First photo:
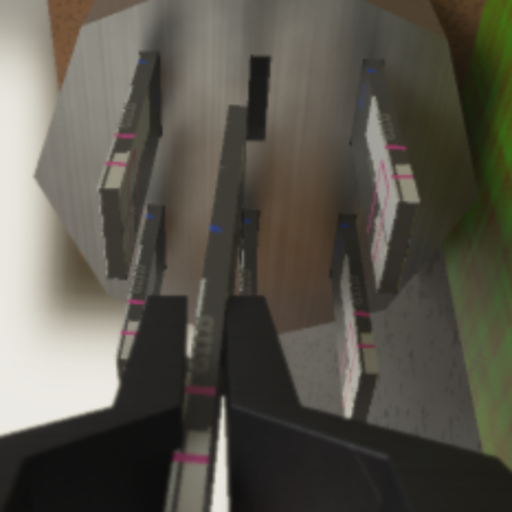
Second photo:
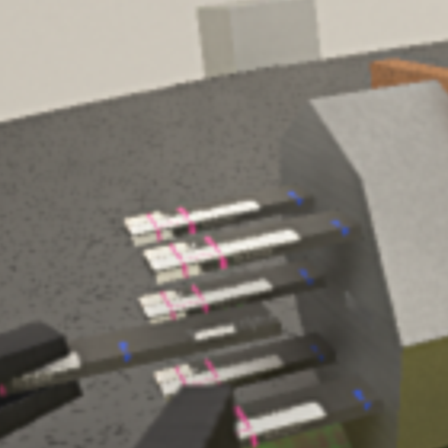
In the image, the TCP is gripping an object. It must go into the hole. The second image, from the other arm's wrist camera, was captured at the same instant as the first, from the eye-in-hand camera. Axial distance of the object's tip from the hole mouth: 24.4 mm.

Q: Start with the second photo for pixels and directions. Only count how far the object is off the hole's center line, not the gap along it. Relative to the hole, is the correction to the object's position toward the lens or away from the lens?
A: Away from the lens
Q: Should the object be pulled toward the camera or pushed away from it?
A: pushed
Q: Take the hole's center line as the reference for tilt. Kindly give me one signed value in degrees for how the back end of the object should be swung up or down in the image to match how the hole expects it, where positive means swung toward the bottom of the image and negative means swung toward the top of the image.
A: +2°
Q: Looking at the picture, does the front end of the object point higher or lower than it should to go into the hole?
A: lower
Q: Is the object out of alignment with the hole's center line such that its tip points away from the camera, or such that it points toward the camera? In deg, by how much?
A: 0°
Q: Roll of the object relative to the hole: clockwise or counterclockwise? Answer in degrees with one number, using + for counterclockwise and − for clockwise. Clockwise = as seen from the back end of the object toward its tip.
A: 1
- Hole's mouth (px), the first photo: (257, 100)
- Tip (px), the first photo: (236, 150)
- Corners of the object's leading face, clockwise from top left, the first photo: (228, 104), (247, 105), (244, 193), (226, 192)
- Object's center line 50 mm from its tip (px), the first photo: (215, 323)
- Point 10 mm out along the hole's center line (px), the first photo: (257, 121)
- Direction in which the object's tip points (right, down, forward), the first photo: [0.10, -0.65, 0.76]
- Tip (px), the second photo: (271, 317)
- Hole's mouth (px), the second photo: (359, 310)
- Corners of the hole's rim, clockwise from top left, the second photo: (345, 291), (371, 313), (373, 329), (347, 307)
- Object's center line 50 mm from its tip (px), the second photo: (84, 356)
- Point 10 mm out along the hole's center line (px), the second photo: (324, 318)
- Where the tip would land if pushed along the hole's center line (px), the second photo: (358, 297)
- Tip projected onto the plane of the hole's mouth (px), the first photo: (240, 95)
